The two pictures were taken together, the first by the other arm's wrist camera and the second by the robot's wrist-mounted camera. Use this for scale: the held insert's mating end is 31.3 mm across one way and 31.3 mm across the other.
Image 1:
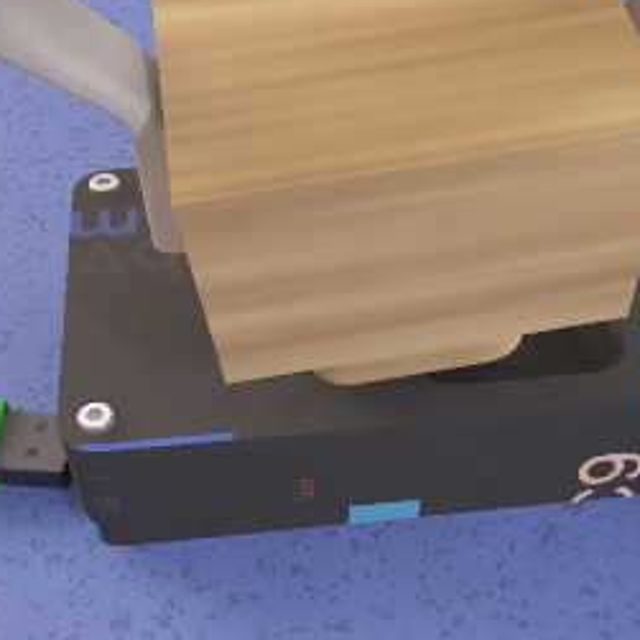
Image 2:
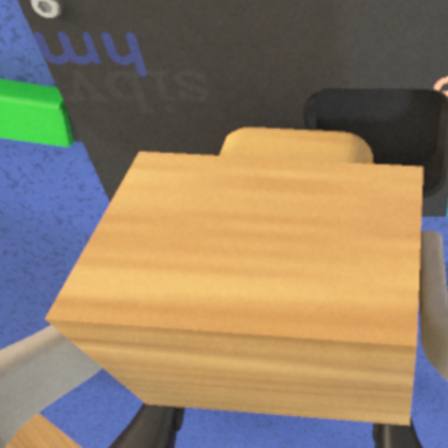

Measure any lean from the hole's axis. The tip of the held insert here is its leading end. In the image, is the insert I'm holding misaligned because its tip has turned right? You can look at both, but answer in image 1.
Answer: Yes
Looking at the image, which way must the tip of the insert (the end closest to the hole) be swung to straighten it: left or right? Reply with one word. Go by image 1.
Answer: left
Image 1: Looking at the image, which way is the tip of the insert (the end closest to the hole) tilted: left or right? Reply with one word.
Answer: right
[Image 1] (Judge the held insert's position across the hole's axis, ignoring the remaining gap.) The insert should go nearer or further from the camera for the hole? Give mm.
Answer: Further, 7.5 mm.
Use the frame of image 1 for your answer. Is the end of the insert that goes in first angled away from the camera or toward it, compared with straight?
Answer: away
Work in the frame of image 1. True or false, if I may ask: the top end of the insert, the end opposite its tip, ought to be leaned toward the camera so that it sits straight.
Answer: False
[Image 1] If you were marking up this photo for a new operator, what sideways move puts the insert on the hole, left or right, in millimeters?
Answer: Right, 15.3 mm
